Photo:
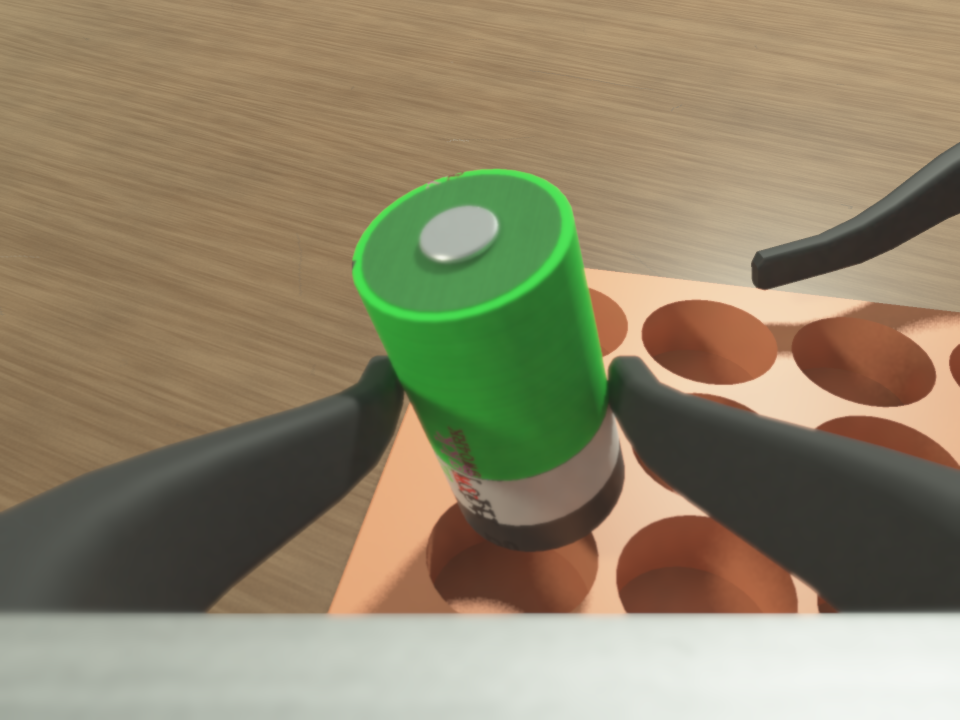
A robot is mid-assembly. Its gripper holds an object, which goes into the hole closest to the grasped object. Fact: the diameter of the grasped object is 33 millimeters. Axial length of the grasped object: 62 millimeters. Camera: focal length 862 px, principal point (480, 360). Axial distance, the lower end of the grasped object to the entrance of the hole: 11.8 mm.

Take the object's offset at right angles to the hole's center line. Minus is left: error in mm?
4.6 mm
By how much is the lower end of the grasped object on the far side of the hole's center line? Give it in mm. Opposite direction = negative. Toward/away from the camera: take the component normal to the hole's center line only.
9.4
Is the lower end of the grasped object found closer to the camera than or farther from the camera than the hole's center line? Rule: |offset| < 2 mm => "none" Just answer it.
farther
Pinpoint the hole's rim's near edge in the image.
(506, 629)
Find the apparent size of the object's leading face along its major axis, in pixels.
170 px
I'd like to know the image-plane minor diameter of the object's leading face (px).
139 px
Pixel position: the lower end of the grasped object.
(539, 477)
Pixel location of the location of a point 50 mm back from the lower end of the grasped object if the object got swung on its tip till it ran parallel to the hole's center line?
(554, 264)
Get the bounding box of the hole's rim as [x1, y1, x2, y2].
[426, 486, 598, 629]
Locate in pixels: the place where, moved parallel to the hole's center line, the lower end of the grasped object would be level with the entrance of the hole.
(537, 516)
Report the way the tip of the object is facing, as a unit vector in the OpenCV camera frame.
[0.24, 0.66, 0.71]
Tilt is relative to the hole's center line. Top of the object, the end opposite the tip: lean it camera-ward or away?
Away
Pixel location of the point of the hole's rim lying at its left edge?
(426, 546)
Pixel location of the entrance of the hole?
(512, 552)
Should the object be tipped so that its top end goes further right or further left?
right
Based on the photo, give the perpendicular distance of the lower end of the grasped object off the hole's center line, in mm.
10.5 mm
